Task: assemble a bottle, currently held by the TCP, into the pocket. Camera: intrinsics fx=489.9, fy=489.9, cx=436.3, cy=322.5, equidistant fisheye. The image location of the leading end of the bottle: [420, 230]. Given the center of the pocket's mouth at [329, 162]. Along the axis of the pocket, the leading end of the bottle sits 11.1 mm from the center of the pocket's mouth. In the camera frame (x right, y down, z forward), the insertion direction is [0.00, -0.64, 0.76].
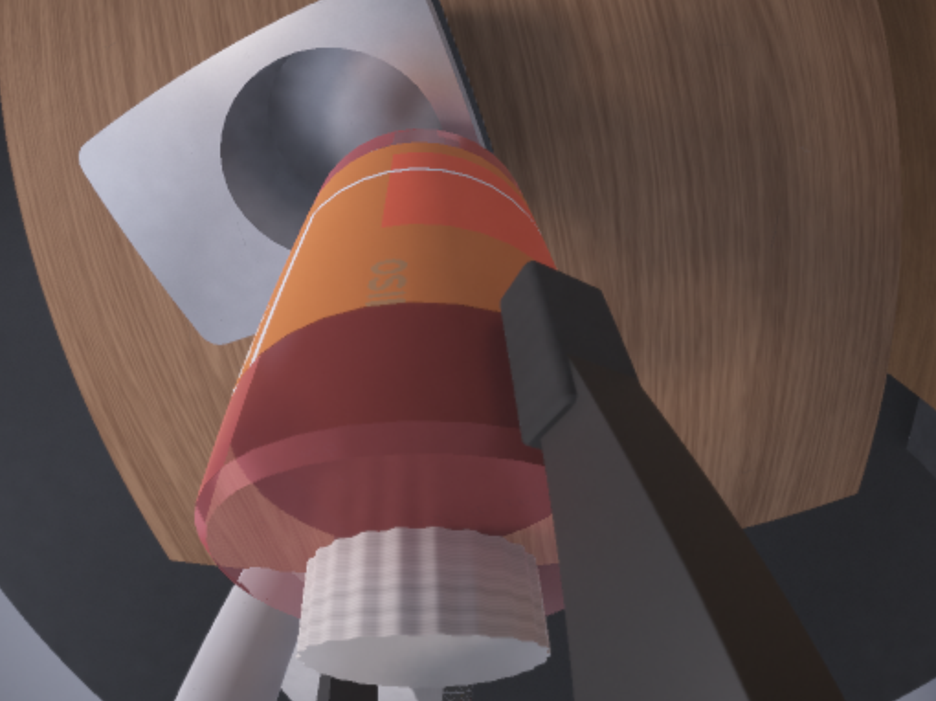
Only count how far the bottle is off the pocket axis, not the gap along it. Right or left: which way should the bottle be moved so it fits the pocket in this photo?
left
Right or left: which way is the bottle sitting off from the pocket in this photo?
right
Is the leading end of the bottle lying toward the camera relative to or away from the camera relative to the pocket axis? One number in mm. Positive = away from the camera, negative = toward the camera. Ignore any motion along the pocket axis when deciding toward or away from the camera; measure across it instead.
9
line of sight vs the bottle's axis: 26°
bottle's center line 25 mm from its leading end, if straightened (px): [417, 282]
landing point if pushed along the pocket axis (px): [421, 212]
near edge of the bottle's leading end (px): [449, 138]
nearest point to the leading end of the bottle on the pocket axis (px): [321, 177]
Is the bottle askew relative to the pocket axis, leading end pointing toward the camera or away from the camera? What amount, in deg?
3° away
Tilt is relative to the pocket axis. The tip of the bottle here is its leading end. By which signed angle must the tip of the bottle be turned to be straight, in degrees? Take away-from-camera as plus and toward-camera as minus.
-3°
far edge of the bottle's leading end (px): [396, 308]
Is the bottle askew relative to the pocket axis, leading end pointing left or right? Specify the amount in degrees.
1° left
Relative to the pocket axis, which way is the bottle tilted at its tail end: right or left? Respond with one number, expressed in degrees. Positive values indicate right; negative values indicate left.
1
